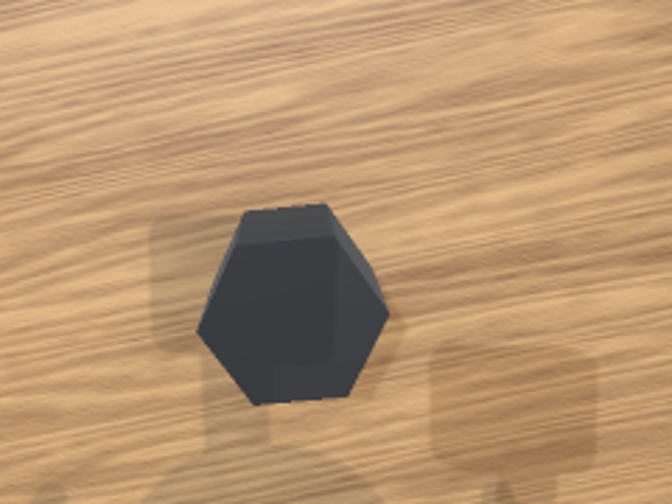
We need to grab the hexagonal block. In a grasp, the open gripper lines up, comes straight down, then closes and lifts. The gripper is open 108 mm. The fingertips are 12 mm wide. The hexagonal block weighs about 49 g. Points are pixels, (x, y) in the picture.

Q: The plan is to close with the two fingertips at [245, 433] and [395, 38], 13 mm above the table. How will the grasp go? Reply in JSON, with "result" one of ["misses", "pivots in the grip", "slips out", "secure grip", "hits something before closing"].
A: {"result": "secure grip"}
